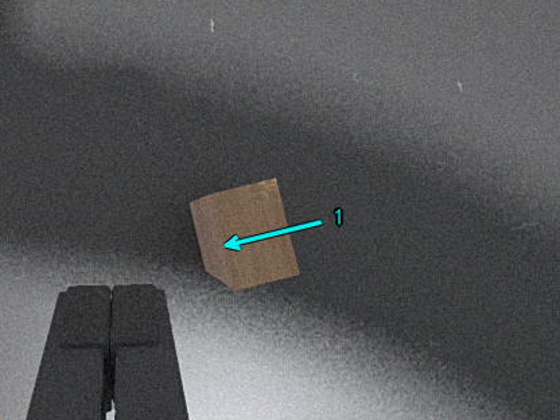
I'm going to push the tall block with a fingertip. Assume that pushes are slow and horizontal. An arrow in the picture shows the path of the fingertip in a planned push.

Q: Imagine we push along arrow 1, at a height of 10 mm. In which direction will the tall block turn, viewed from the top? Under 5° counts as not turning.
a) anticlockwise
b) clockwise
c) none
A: b

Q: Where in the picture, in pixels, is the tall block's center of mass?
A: [234, 232]
